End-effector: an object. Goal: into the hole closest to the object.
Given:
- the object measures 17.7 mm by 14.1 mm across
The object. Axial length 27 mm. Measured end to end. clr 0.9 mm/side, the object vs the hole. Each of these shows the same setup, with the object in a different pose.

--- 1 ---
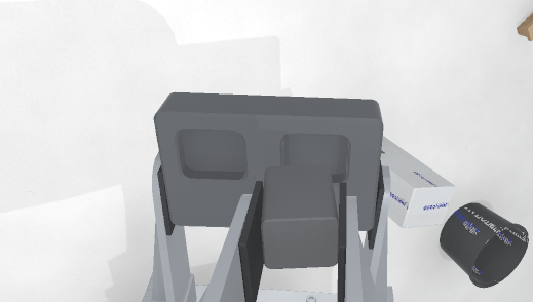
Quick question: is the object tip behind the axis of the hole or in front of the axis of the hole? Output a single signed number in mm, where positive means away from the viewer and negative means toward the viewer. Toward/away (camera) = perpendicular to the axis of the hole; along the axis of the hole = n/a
-0.1
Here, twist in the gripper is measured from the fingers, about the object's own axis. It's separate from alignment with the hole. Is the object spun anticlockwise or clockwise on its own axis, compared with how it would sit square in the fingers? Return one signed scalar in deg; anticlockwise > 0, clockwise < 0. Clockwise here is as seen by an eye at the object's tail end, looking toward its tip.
0
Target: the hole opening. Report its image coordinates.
(315, 160)
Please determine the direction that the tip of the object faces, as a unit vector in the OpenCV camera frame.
[-0.08, -0.54, 0.84]

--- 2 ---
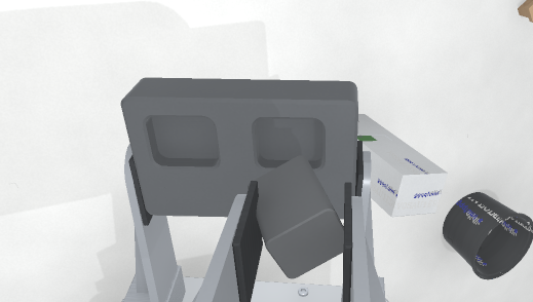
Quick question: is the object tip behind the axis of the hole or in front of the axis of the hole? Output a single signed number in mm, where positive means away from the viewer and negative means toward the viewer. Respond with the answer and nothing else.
+5.1
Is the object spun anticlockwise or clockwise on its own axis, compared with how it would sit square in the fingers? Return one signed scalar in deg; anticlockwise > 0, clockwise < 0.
+24
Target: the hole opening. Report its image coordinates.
(289, 145)
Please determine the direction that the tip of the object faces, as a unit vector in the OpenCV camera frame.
[-0.29, -0.56, 0.78]
